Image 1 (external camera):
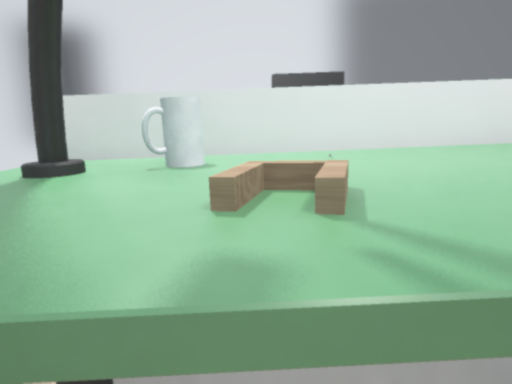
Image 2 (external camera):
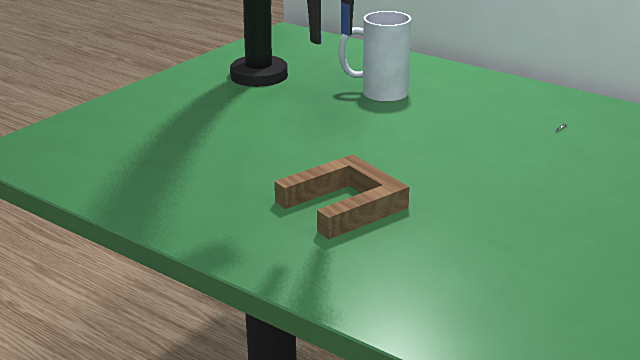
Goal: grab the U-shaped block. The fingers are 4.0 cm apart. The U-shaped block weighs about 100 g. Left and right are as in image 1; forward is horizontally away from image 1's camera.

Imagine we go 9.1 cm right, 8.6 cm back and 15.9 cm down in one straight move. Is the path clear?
Yes.
